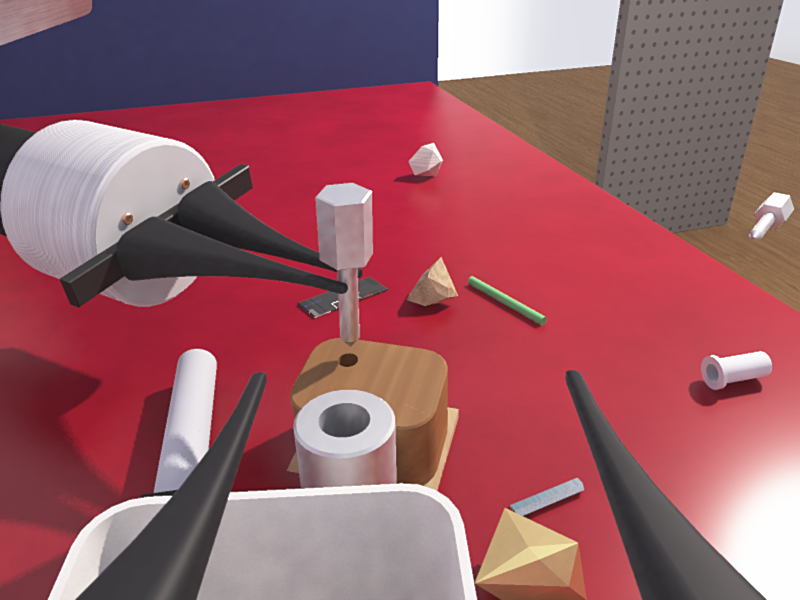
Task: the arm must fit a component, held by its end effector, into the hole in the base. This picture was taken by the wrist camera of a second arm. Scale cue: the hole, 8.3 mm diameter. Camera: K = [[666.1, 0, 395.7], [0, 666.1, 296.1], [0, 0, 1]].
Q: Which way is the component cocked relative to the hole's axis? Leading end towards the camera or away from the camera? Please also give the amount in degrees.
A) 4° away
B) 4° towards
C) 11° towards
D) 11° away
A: B

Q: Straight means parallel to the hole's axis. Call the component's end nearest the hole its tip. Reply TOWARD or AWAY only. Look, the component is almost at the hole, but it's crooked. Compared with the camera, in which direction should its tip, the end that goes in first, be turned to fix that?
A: AWAY

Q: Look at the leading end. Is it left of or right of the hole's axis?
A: right

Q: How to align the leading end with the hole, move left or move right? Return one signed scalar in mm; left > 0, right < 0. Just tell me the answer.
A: 1.6
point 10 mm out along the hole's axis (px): [345, 341]

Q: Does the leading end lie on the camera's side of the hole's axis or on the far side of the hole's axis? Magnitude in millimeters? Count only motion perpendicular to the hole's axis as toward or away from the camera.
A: far side, 3.4 mm

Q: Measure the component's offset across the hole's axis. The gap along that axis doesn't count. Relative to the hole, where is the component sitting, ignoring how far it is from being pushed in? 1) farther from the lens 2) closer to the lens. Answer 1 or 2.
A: 1
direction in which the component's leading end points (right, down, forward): [0.00, 0.84, 0.54]
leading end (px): [350, 345]
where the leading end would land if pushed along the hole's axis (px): [351, 354]
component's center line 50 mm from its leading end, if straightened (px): [337, 241]
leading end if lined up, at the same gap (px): [347, 351]
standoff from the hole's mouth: 4.7 mm
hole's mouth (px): [348, 360]
